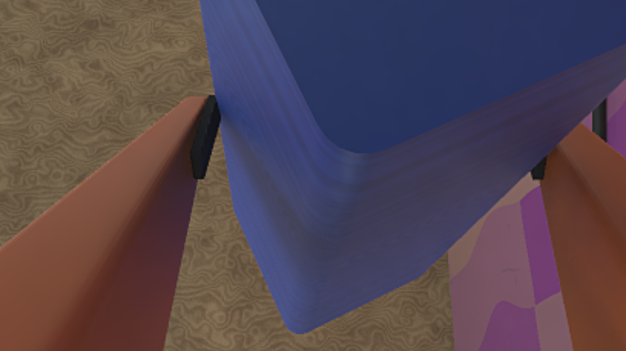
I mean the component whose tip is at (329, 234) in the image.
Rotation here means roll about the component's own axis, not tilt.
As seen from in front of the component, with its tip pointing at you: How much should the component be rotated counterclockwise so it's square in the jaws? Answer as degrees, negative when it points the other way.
26.8
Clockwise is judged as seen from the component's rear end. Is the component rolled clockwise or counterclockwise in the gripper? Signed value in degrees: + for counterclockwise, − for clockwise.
26.8
